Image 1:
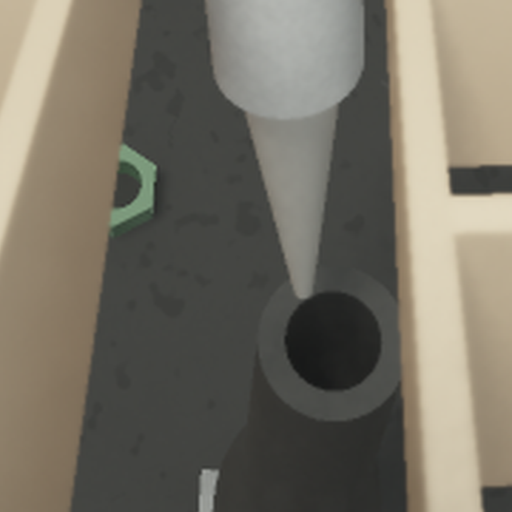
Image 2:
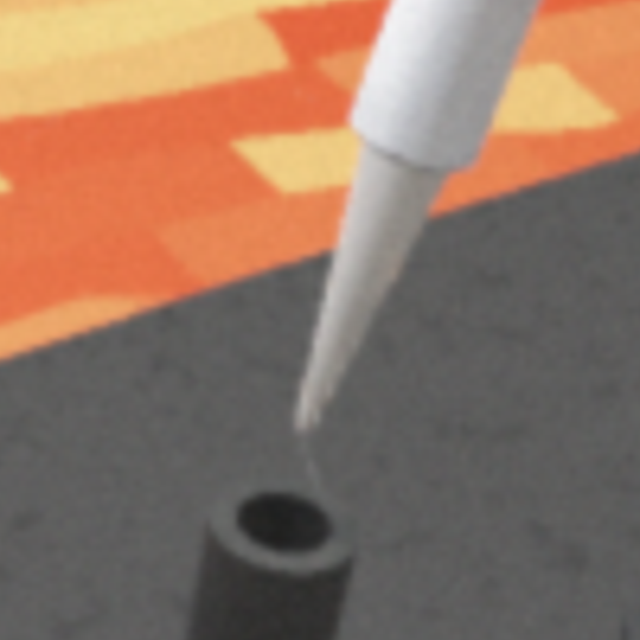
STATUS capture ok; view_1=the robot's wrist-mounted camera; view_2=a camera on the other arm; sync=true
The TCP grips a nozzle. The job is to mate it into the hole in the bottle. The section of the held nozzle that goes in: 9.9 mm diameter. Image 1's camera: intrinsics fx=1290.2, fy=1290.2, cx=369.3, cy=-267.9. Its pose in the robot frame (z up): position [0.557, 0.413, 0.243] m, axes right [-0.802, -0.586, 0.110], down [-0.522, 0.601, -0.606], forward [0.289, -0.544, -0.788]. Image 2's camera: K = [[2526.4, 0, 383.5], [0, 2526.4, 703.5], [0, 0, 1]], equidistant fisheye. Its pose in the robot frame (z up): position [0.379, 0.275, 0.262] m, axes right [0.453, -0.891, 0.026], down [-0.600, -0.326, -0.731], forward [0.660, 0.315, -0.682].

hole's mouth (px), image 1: (333, 340)
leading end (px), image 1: (303, 290)
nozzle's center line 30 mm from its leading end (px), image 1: (291, 96)
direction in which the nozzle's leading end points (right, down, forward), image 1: [0.01, 0.84, 0.55]
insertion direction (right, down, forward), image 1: [-0.11, 0.73, 0.68]
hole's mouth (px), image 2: (284, 522)
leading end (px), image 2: (304, 426)
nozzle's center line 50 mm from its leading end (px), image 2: (464, 7)
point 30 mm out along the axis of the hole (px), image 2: (332, 293)
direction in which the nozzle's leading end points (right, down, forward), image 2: [-0.33, 0.79, 0.51]
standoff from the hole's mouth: 10.1 mm
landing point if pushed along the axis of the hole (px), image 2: (288, 499)
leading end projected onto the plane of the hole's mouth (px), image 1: (296, 329)
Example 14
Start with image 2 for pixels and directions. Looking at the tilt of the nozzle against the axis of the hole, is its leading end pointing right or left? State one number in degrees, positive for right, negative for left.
-8
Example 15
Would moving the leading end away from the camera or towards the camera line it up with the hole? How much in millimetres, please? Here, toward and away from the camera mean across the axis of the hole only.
towards, 4.2 mm
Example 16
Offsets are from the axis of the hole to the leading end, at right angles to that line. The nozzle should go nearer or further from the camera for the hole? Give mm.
Nearer, 4.2 mm.
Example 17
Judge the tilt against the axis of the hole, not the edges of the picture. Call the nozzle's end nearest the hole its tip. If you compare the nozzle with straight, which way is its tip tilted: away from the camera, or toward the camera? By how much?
Toward the camera, 9 degrees
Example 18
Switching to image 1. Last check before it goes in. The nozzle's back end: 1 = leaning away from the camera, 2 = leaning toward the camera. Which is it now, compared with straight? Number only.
1
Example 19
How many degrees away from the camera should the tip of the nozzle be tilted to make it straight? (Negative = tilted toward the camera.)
9°
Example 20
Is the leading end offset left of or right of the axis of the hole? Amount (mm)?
left, 4.2 mm
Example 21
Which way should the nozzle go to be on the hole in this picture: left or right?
right
